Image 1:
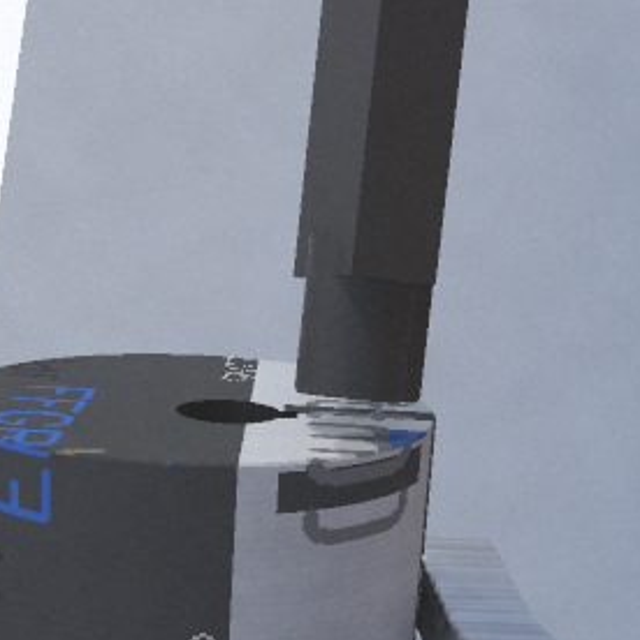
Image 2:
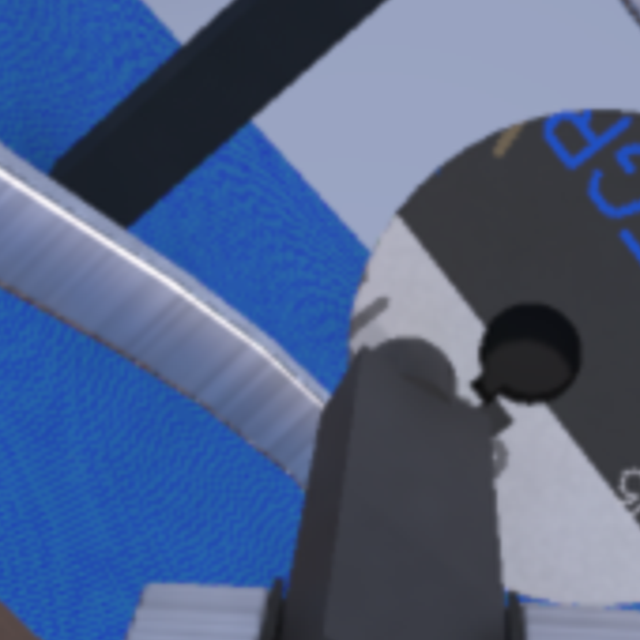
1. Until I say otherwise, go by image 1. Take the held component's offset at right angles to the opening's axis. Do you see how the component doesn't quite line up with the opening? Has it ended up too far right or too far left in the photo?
It's ended up too far right.

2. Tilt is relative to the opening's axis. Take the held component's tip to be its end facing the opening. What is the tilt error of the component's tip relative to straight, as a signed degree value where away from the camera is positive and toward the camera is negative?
-9.8°

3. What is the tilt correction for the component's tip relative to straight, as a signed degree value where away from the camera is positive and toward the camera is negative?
+9.8°

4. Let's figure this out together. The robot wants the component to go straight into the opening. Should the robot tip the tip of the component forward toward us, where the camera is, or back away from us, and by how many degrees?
Back away from us, 9.8 degrees.

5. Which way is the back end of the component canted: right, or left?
It's canted right.

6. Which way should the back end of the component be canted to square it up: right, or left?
It should be canted left.

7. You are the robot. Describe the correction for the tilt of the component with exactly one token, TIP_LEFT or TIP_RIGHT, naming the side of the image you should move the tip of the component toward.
TIP_RIGHT

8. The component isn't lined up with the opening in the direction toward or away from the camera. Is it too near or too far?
Too near
